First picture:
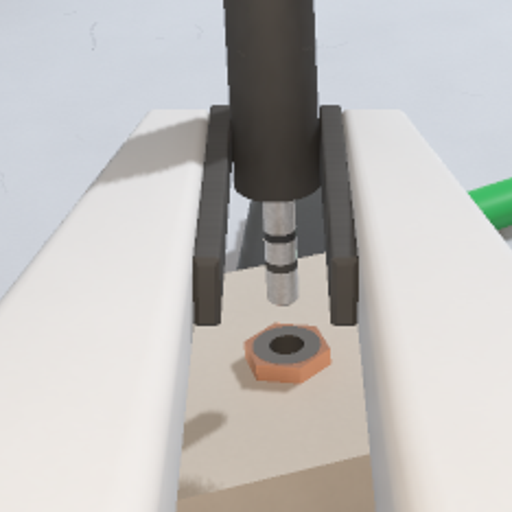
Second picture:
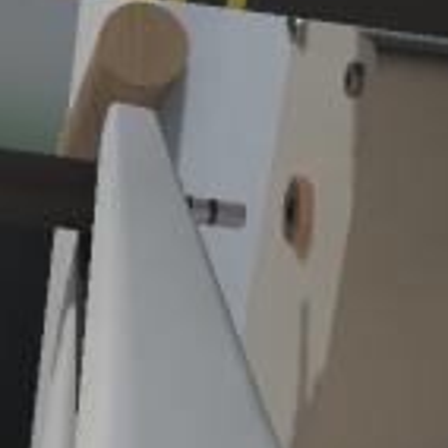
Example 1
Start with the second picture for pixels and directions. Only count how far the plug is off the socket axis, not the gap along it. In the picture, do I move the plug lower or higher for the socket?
Move it higher in the picture.
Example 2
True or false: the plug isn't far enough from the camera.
True
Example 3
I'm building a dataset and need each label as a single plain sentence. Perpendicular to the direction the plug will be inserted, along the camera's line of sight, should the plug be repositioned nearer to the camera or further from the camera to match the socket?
It should be repositioned further from the camera.
